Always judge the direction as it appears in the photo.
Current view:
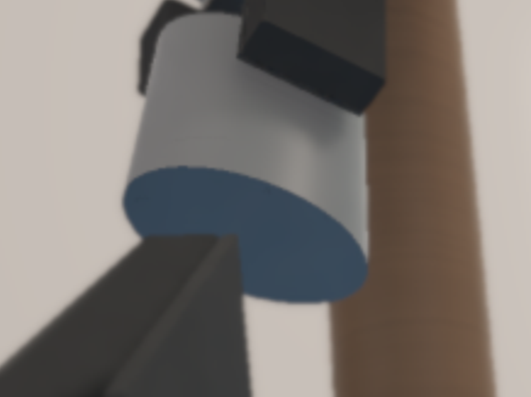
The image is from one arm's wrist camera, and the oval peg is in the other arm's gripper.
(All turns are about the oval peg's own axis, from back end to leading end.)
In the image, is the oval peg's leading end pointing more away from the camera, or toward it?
Toward
